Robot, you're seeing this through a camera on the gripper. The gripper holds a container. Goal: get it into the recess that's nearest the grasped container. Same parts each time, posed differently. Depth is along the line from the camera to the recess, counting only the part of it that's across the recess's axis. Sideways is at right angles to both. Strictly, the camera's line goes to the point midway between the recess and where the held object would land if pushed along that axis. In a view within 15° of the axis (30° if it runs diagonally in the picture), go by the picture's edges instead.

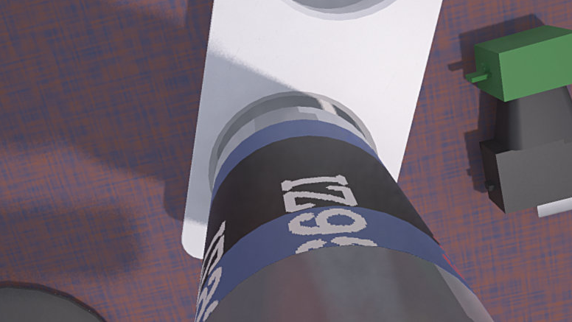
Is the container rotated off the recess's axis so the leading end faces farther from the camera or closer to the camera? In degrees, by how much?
0°
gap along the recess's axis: 9 mm

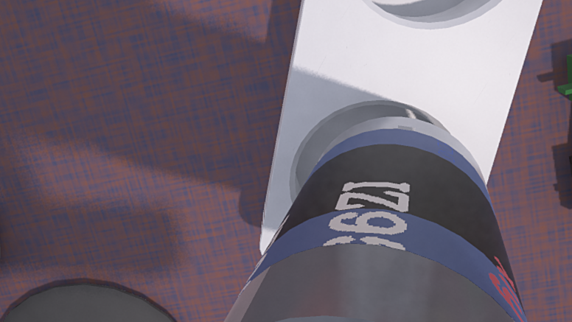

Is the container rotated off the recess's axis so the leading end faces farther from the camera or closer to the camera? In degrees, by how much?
farther, 6°
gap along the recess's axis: 11 mm
